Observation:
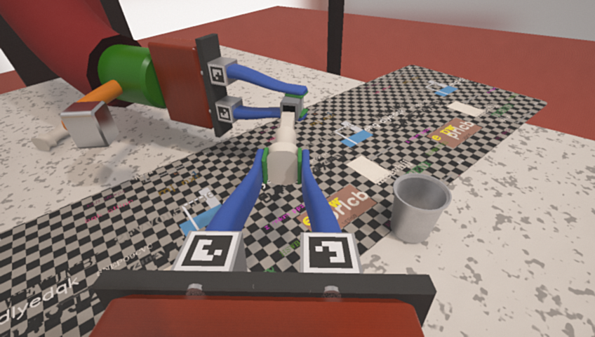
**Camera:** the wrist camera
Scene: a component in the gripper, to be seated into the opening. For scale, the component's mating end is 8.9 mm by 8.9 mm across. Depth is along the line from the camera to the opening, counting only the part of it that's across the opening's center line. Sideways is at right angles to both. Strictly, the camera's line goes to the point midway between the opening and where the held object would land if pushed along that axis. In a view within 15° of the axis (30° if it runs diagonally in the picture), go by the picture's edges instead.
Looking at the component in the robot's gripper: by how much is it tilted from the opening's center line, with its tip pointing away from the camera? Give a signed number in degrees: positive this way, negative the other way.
10.2
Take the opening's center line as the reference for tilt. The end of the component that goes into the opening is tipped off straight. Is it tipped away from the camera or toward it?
away
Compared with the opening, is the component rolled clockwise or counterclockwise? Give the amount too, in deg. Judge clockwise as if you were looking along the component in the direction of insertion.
0.0°
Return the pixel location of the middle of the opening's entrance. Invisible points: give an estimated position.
(289, 111)
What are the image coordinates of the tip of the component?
(288, 117)
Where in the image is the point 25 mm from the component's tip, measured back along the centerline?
(286, 131)
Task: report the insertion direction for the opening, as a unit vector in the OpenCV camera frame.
[0.21, -0.59, 0.78]
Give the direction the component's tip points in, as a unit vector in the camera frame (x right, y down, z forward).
[0.02, -0.52, 0.85]
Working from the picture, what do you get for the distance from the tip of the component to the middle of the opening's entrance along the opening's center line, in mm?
8.9
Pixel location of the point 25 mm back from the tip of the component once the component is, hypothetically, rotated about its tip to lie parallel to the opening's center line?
(279, 134)
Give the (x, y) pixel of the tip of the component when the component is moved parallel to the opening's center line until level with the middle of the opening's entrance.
(291, 112)
